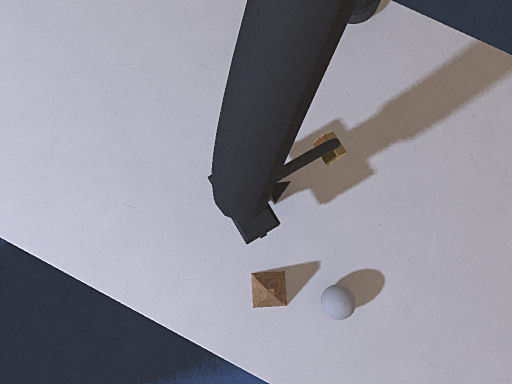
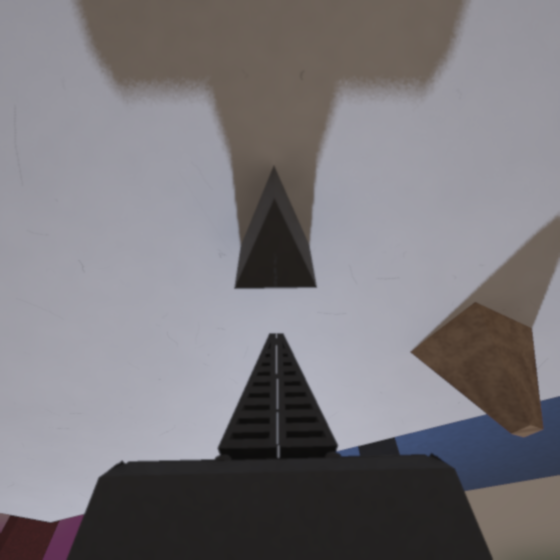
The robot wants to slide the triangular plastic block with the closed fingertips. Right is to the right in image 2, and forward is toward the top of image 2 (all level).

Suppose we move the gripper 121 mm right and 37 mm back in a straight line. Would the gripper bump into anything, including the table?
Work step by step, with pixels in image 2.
Path of the gripper's tip: (276, 335) to (477, 371)
Height above the table: 19 mm to 19 mm
After 103 mm, a finger hits the pyramid at (448, 367).
Answer: Yes
